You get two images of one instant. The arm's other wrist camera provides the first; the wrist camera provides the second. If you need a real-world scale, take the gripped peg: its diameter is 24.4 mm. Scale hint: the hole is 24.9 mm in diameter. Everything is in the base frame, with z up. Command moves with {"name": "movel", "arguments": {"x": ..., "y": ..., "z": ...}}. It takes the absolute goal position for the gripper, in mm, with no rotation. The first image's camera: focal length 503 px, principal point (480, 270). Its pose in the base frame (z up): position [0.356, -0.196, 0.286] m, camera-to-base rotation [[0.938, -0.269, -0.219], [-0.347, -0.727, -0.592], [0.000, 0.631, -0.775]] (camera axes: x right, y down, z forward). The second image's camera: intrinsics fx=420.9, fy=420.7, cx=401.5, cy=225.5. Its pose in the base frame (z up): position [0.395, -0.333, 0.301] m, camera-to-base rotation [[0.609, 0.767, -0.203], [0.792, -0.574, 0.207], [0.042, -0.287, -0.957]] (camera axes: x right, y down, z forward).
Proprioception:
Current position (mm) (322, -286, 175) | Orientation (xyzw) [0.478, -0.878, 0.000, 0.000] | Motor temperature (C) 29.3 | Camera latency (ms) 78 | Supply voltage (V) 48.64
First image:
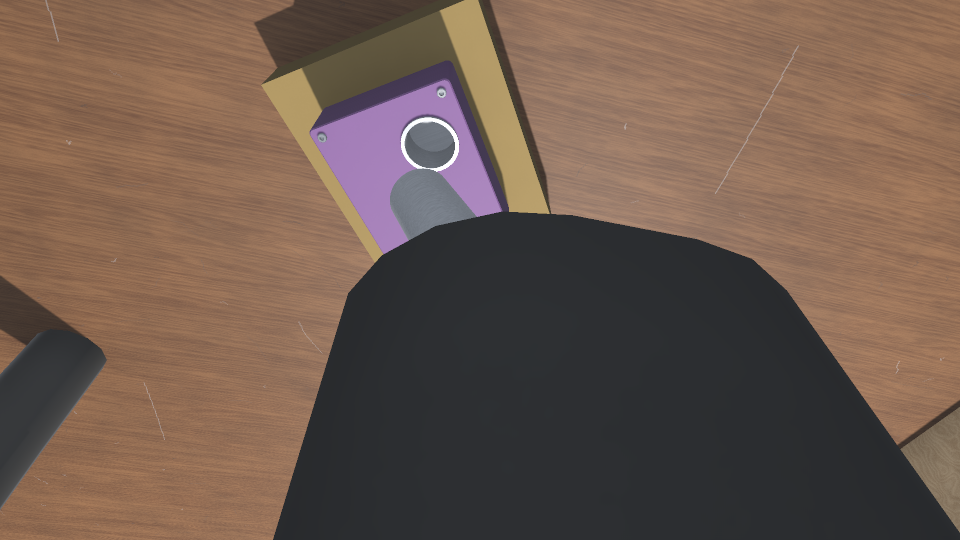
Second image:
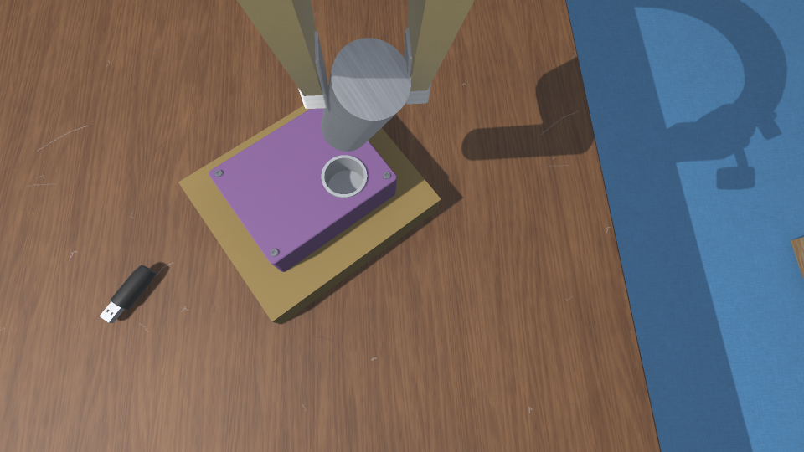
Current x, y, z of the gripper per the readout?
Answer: (322, -286, 175)
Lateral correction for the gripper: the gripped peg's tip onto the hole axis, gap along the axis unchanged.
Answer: {"name": "movel", "arguments": {"x": 319, "y": -291, "z": 175}}
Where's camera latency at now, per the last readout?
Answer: 78 ms
